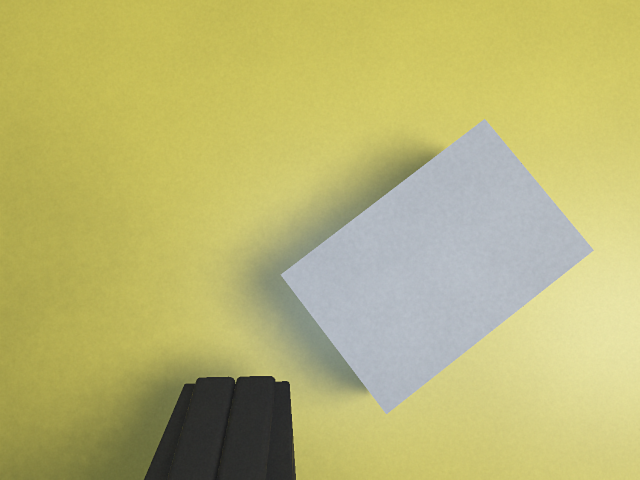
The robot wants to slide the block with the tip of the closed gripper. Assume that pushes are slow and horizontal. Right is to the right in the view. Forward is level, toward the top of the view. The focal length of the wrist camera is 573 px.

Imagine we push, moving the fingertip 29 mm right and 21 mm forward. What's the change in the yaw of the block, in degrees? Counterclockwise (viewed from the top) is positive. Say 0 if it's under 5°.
8

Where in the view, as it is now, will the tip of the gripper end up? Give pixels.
[416, 313]

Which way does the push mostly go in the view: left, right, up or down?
right
